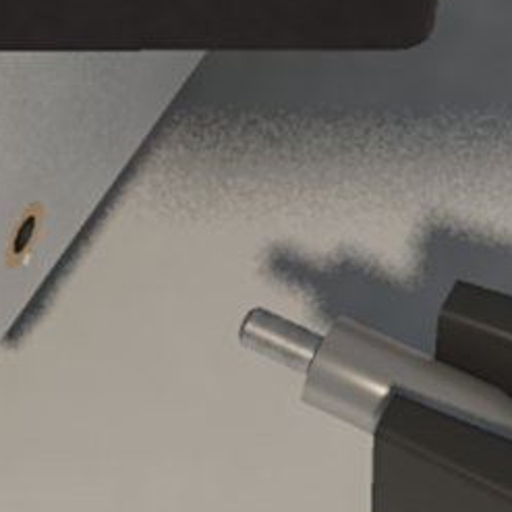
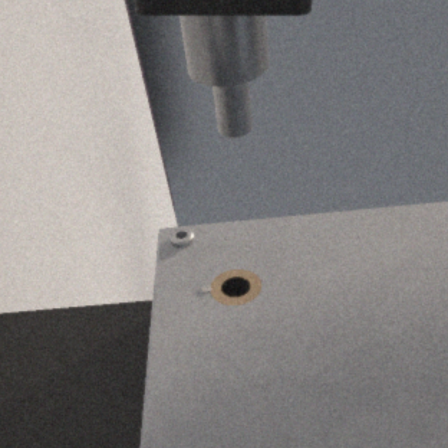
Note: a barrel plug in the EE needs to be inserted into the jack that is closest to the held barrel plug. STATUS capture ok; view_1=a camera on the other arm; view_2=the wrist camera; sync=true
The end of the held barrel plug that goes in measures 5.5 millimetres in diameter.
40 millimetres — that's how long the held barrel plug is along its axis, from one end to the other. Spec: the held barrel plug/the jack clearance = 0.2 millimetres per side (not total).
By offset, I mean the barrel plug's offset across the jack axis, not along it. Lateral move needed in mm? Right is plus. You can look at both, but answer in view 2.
-3.3 mm
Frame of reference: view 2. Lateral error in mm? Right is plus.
3.3 mm
